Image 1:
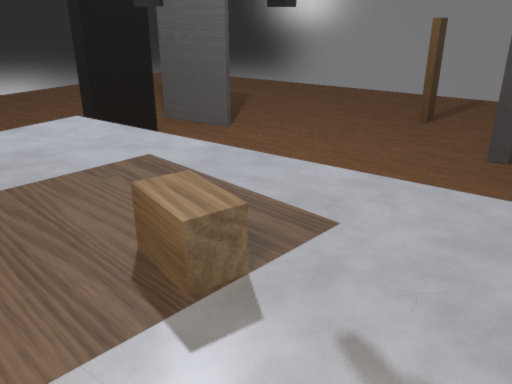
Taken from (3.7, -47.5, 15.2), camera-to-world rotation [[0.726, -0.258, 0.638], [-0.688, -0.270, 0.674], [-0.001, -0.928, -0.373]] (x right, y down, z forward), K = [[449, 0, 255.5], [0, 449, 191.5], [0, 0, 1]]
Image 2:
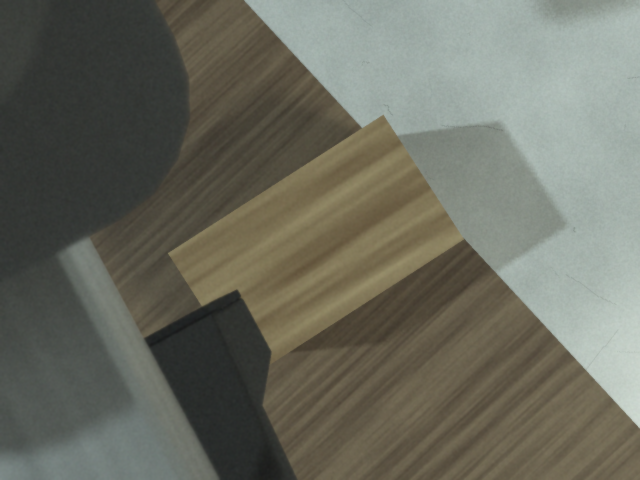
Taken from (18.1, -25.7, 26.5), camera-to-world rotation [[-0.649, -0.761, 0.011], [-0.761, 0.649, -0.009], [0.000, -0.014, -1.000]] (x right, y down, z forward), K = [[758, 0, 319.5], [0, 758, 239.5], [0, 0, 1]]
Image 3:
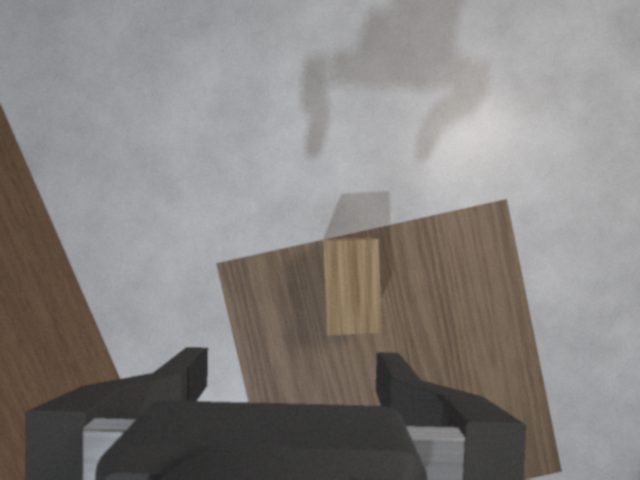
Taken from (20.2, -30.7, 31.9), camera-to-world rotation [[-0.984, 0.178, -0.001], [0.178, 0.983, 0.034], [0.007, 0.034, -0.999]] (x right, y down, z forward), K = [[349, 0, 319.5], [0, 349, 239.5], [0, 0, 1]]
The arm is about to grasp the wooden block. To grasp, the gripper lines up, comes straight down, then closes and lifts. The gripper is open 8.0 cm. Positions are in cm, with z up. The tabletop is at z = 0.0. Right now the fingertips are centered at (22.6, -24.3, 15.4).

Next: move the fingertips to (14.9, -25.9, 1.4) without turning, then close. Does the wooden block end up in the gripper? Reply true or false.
false

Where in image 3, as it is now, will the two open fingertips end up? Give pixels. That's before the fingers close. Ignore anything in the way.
(340, 269) and (431, 272)

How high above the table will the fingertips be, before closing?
1.4 cm
